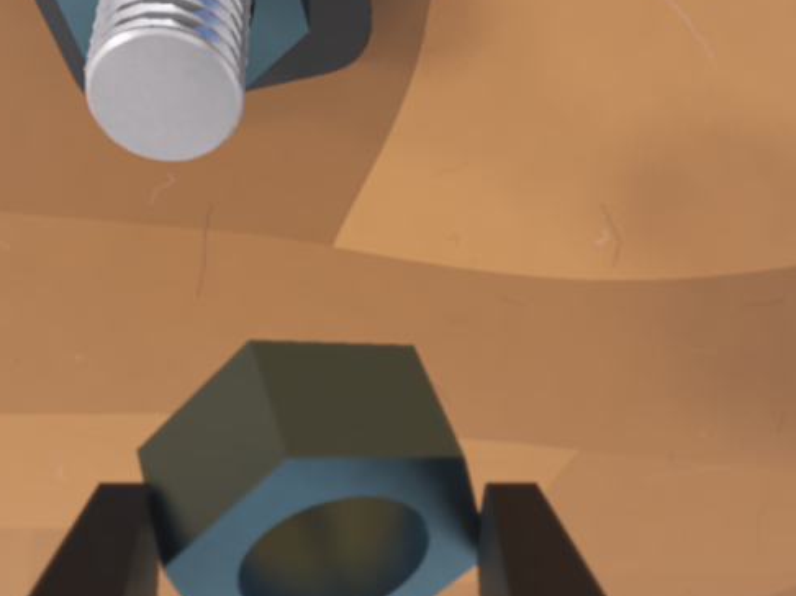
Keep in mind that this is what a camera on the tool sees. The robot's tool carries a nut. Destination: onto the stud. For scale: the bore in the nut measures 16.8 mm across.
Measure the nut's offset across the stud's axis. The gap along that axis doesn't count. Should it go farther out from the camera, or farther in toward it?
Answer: Farther in toward the camera, 11.1 mm.
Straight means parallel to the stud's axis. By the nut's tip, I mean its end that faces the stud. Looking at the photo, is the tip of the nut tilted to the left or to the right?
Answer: To the left.
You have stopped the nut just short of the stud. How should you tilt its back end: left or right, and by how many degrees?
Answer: Left, 14°
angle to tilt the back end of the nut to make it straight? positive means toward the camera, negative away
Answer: -7°
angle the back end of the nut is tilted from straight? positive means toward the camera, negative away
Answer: +7°
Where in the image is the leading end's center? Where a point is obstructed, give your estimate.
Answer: (296,446)
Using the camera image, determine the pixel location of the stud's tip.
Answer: (163,100)
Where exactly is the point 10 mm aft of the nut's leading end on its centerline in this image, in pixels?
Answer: (323,530)
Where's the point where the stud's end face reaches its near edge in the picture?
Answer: (164,34)
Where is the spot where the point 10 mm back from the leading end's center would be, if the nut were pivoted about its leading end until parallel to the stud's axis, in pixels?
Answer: (294,538)
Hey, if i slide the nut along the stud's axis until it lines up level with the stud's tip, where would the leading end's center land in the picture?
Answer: (300,202)
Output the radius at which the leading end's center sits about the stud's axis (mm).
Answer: 18.5 mm
